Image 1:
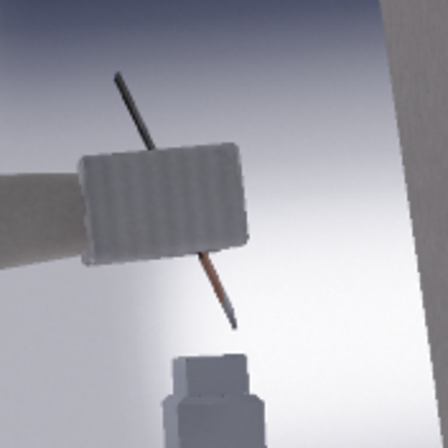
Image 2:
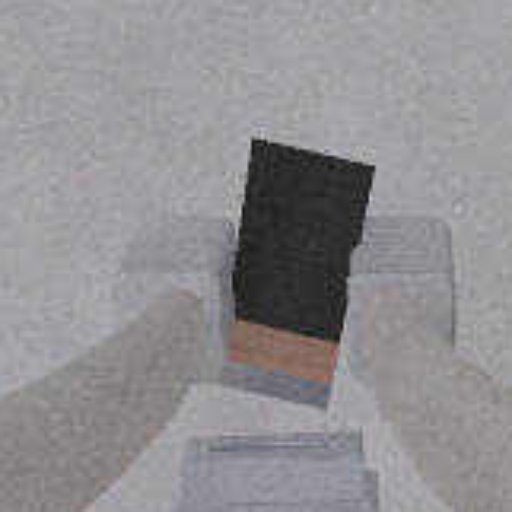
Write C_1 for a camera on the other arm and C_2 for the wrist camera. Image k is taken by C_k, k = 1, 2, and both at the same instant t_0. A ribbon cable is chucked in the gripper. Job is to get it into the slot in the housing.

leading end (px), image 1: [233, 318]
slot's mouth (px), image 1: [207, 355]
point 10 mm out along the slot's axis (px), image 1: [203, 278]
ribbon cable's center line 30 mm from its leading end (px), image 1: [130, 103]
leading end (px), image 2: [272, 394]
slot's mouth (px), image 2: [272, 445]
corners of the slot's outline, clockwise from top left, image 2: [213, 446], [332, 441], [332, 445], [212, 450]
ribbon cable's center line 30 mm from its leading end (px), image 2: [308, 182]
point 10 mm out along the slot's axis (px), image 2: [266, 359]
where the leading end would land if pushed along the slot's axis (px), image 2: [274, 433]
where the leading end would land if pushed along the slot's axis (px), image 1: [235, 353]
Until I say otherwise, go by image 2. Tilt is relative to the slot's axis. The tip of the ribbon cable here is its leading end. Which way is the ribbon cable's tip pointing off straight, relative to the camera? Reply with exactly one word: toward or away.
away
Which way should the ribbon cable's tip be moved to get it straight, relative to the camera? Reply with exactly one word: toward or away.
toward
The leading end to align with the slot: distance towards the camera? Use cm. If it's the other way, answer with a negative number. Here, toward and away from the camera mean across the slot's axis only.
0.4
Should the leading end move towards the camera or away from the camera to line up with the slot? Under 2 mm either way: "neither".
towards
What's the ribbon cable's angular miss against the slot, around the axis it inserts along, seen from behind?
8 degrees clockwise
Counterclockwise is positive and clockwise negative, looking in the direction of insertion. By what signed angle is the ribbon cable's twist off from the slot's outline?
-8°
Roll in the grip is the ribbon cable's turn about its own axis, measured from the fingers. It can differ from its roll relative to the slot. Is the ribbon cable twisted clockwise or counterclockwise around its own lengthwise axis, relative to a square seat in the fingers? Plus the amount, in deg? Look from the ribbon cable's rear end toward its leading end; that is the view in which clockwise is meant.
clockwise, 10°
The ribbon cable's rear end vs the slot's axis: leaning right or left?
right
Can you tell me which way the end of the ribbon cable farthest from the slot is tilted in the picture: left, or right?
Right
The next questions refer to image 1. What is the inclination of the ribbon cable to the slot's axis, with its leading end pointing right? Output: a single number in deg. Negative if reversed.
22
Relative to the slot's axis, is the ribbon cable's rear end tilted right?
no
